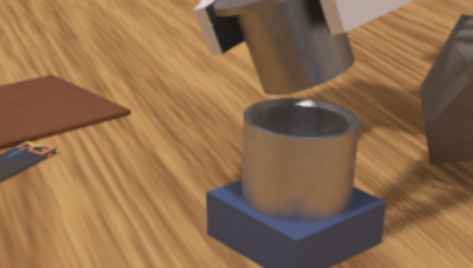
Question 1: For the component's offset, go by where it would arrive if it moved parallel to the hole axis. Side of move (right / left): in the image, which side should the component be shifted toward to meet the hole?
Left
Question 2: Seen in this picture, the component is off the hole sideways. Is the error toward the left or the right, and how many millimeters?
Toward the right, 1 mm
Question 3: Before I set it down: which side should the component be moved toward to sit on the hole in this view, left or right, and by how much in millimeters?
Left, 1 millimeter
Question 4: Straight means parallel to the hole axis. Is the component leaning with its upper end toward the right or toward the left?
Its upper end is leaning toward the left.
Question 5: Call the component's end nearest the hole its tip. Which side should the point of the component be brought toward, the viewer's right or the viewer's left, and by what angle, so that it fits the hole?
The viewer's left, 22°
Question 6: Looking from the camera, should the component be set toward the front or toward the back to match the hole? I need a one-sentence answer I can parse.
It should be set toward the front.
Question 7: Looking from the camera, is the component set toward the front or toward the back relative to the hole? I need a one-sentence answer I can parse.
It is set toward the back.
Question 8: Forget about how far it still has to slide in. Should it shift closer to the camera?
Yes
